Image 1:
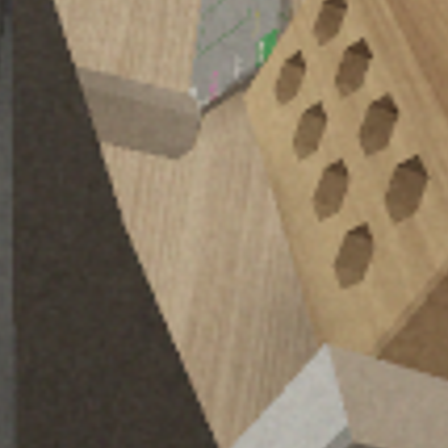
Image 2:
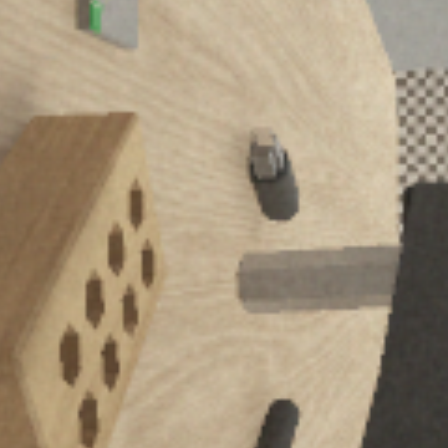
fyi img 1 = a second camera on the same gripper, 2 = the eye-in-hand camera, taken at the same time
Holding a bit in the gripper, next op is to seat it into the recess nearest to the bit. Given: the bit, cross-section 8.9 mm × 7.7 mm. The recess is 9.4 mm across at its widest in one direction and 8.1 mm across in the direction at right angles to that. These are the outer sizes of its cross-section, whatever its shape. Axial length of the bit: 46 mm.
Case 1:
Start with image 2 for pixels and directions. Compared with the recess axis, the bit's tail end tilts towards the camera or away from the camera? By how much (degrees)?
4.5° towards
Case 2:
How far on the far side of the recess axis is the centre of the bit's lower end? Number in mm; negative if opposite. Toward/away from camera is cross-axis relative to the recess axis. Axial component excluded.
2.7
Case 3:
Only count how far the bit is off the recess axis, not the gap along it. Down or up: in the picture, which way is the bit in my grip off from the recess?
up
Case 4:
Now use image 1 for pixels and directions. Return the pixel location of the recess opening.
(330, 190)
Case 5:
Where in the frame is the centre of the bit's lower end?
(189, 128)
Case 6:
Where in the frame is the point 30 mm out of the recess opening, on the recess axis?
(138, 125)
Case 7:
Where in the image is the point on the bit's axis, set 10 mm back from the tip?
(120, 112)
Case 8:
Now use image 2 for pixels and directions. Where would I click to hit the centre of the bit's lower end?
(243, 283)
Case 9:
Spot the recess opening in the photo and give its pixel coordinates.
(94, 299)
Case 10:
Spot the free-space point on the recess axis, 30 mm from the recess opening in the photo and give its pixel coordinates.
(296, 297)
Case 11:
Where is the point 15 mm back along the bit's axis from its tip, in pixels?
(344, 278)
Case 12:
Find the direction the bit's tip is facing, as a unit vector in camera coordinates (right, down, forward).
[-0.99, 0.06, 0.11]
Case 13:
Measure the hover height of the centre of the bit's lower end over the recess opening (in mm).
21.8
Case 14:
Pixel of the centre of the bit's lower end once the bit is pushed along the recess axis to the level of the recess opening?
(100, 284)
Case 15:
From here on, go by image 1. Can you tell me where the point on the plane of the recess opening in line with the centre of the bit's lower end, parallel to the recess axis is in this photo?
(324, 174)
